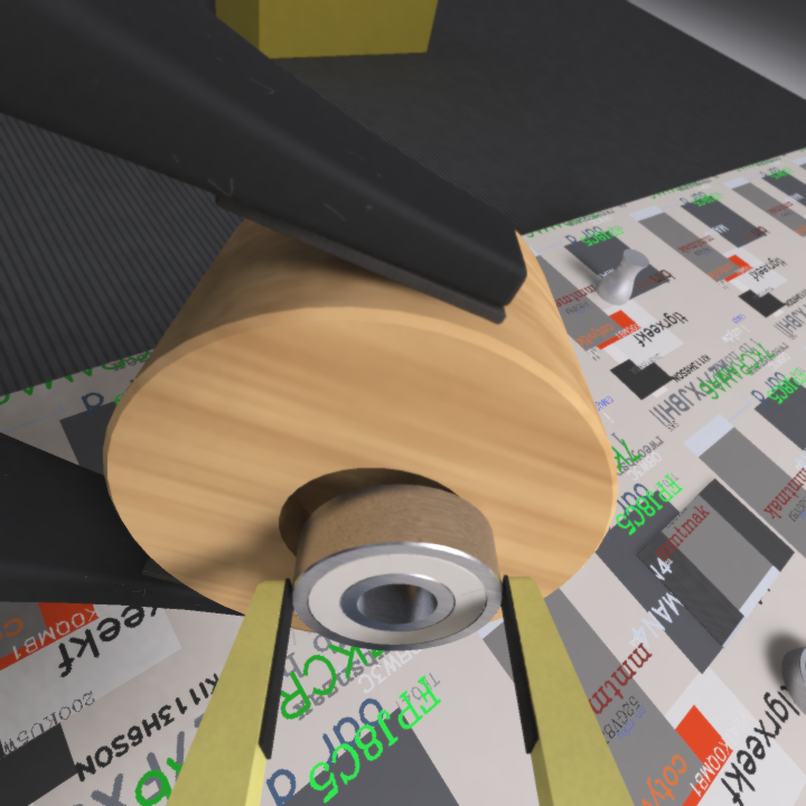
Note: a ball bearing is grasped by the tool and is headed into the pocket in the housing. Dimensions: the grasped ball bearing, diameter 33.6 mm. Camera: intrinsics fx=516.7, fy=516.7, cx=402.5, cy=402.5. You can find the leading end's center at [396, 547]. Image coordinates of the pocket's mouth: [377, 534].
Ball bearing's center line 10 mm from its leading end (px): [397, 601]
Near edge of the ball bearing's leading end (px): [401, 484]
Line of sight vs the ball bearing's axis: 56°
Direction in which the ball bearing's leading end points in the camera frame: [-0.02, -0.65, 0.76]
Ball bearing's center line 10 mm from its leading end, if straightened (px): [394, 601]
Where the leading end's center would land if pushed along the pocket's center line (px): [397, 542]
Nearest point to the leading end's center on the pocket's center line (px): [377, 538]
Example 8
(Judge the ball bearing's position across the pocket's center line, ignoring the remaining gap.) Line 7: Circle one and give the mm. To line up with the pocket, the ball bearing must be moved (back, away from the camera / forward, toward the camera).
Forward, toward the camera, 2.3 mm
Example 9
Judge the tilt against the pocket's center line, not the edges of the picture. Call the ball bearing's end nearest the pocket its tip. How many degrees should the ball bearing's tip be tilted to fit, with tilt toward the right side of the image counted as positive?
2°
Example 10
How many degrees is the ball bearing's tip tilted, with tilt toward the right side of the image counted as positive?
-2°
